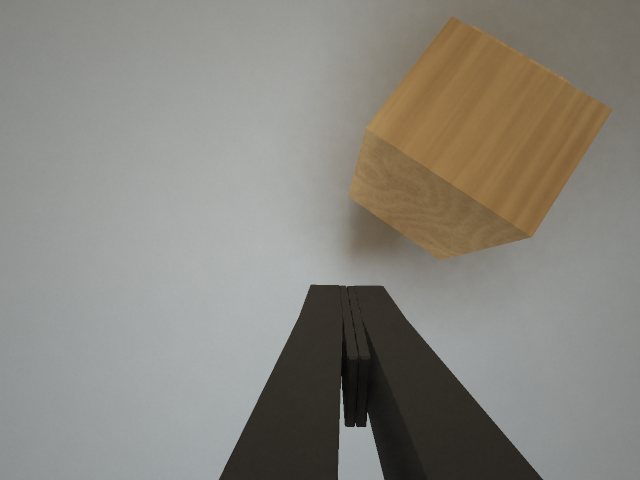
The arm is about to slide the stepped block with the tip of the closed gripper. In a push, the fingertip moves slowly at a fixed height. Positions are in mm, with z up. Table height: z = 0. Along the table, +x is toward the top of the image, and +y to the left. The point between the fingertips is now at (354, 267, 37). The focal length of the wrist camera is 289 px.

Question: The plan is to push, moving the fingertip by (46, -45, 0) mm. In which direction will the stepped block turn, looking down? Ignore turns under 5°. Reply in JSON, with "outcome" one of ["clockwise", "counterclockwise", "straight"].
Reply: {"outcome": "counterclockwise"}

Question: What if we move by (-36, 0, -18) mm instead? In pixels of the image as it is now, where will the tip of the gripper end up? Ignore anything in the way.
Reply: (343, 404)

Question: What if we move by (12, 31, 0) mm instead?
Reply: (256, 274)

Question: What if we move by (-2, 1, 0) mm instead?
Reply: (342, 315)

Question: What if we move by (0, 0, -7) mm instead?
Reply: (344, 309)
